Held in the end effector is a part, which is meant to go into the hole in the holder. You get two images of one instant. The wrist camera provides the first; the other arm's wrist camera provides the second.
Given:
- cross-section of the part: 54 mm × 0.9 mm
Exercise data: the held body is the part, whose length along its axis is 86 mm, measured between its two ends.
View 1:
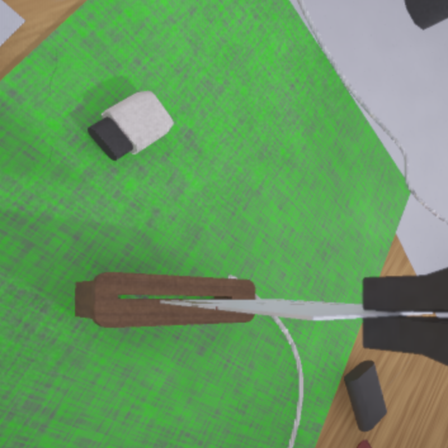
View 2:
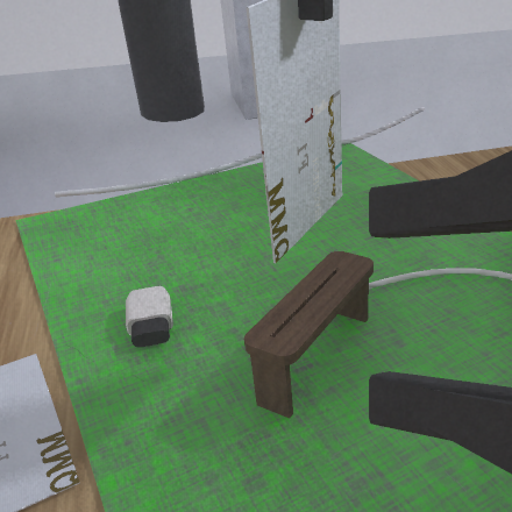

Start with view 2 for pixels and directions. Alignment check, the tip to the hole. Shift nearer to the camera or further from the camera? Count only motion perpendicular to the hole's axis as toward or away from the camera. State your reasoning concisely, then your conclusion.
View 2: tip at [310, 227], hole at [307, 299]
View 1: tip at [227, 300], hole at [181, 297]
Let g be the gap along the axis, d the offset away from view 2's camera, and s the offset to the right in view 2
s ≈ 2.7 mm
In view 2 it looks 28.4 mm out along the axis: 0.82 g + 0.58 d = 28.4
In view 1 it looks 1.3 mm across the axis (down is positive): -0.52 d + 0.85 s = 1.3
Solving: g = 33.3 mm, d = 1.9 mm
Answer: nearer
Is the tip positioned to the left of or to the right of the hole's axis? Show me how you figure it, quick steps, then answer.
Tip at [310, 227], hole at [307, 299]
Gap along the axis ≈ 33.6 mm
Pushed straight in, it lands at [314, 296]
Its miss has a component of 6.3 px to the right
Scale that way ≈ 2.37 px/mm
Offset = 6.3 / 2.37 = 2.7 mm
Answer: right
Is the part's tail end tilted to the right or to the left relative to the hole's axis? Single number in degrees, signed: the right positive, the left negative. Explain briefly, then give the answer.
Tip at [310, 227]
50 mm back along its center line: [303, 102]
If it were straight, that would be at [304, 99]
The difference has a component of 1.3 px to the left
At about 2.92 px/mm, that's 1.3 / 2.92 = 0.4 mm
Its tail end leans asin(0.4 / 50) = 0° that way
Answer: 0
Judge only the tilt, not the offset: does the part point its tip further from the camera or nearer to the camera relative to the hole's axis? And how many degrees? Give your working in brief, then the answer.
If it were straight, the part would be seen about 62° from end-on
It's seen about 58° from end-on
Its tail end leans 62 - 58 = 4° nearer to the camera, so its tip points further from the camera
Answer: 4° further
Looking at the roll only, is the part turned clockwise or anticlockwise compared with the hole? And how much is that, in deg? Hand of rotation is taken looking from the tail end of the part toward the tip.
1° anticlockwise
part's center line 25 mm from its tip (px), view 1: [260, 303]
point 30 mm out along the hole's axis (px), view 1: [216, 297]
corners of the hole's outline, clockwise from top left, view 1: [120, 294], [230, 296], [230, 299], [120, 298]
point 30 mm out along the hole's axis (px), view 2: [304, 237]
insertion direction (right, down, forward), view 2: [0.02, 0.83, 0.55]
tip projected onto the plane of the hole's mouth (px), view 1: [187, 300]
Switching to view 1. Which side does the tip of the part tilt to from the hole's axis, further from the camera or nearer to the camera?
further
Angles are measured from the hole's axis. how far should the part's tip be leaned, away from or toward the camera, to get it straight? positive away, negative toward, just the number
-4°
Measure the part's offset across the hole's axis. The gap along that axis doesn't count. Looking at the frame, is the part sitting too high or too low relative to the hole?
Too low
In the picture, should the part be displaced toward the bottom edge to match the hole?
No
